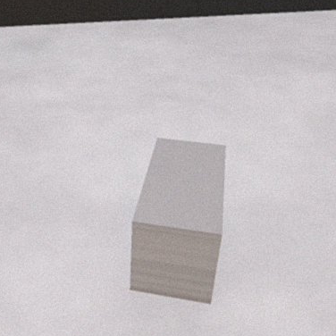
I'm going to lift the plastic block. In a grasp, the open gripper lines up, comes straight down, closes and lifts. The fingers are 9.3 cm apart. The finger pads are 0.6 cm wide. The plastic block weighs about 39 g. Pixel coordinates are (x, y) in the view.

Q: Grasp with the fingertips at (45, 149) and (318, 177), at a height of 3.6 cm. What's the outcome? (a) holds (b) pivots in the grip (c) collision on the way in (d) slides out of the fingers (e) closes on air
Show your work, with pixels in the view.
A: Way in: clear.
Between the pads: nothing. They close 0.6 cm short of it.
Answer: e
